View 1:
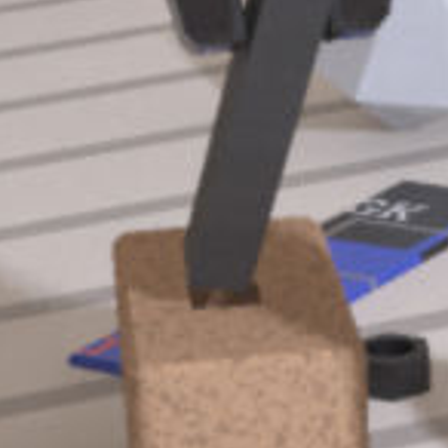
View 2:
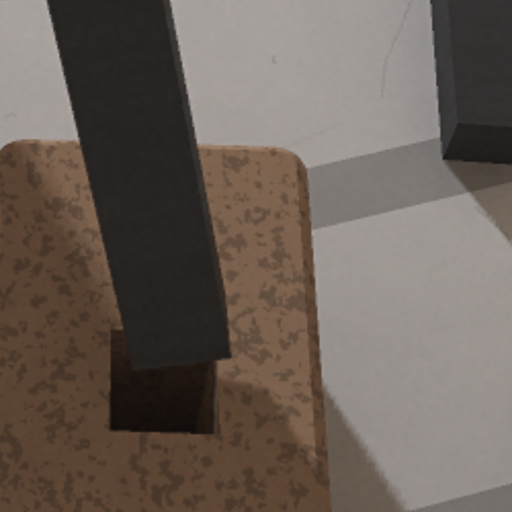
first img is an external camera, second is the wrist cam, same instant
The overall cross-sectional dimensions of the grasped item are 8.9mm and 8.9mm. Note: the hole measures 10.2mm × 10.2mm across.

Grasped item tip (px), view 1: [215, 268]
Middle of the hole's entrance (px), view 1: [224, 295]
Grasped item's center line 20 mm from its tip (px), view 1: [244, 163]
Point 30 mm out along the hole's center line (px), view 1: [211, 91]
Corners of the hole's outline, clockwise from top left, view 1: [187, 287], [256, 281], [262, 304], [192, 310]
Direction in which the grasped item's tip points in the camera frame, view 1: [-0.16, 0.60, 0.78]
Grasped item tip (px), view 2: [180, 332]
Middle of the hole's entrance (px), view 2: [164, 380]
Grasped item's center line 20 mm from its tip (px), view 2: [143, 154]
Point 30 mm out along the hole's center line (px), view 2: [188, 231]
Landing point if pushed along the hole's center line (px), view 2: [176, 355]
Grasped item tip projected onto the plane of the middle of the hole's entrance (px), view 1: [217, 302]

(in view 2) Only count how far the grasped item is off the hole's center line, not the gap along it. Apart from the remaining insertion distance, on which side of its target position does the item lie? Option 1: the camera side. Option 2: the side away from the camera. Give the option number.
2

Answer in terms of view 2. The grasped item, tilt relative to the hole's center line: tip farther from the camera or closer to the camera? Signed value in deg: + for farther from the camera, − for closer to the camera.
-24

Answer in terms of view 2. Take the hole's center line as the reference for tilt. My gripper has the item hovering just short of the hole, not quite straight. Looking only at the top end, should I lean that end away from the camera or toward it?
Toward the camera.
